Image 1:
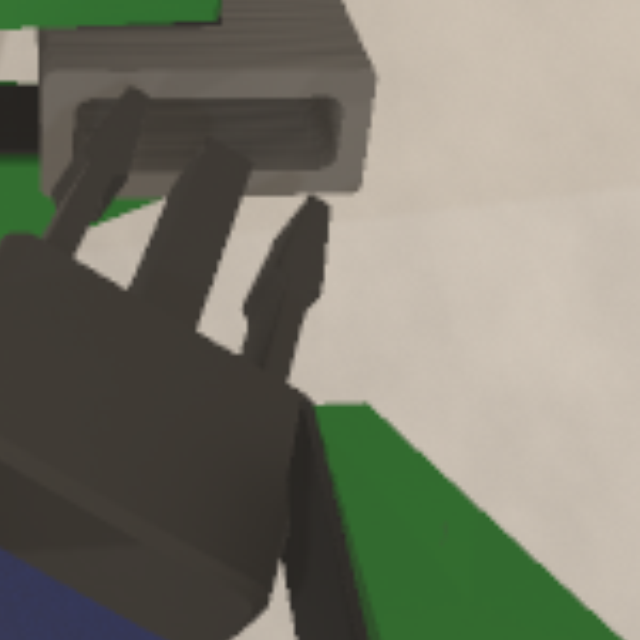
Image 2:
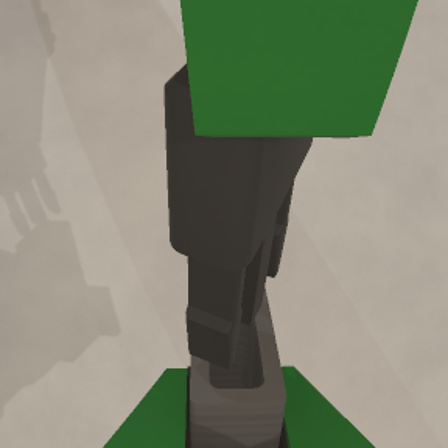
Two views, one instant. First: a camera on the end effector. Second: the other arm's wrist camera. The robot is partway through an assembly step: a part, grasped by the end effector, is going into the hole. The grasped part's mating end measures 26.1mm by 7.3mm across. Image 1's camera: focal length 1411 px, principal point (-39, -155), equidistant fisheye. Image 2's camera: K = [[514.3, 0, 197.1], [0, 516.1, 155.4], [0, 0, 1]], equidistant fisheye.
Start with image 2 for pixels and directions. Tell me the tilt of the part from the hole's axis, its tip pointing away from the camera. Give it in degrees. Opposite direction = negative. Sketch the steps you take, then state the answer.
If it were straight, the part would be seen about 53° from end-on
It's seen about 35° from end-on
Its rear end leans 53 - 35 = 18° toward the camera, so its tip points away from the camera
Final answer: 18
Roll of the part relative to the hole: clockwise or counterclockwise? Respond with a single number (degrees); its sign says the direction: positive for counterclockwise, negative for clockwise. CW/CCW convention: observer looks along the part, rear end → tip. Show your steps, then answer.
Across its tip, its midline runs from (217, 301) to (256, 315)
Matched to the hole, that would run from (215, 308) to (257, 308)
So it's rolled about 26° clockwise
Final answer: -26
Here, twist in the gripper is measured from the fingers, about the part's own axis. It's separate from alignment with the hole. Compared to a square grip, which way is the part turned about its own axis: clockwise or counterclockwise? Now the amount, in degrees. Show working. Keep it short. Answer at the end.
Across its tip, its midline runs from (217, 301) to (256, 315)
Square in the fingers, that would run from (215, 308) to (257, 308)
So it's rolled about 26° clockwise
Final answer: 26° clockwise
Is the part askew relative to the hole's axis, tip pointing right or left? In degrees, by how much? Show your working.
Tip at (236, 308)
30 mm back along its center line: (250, 177)
If it were straight, that would be at (243, 143)
The difference has a component of 7.6 px right
At about 7.1 px/mm, that's 7.6 / 7.1 = 1.1 mm
Its rear end leans asin(1.1 / 30) = 2° that way, so its tip points left
Final answer: 2° left
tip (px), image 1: (213, 171)
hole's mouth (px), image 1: (208, 135)
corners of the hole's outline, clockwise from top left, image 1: (74, 98), (345, 96), (335, 169), (71, 172)
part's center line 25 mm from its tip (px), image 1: (153, 326)
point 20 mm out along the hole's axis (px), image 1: (234, 251)
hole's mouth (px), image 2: (232, 334)
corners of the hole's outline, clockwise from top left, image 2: (207, 291), (250, 291), (265, 387), (209, 389)
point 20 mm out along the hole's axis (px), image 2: (237, 238)
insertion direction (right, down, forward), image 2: [0.00, 0.94, 0.34]
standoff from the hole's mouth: 6.0 mm
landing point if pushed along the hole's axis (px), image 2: (235, 335)
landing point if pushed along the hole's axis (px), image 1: (206, 139)
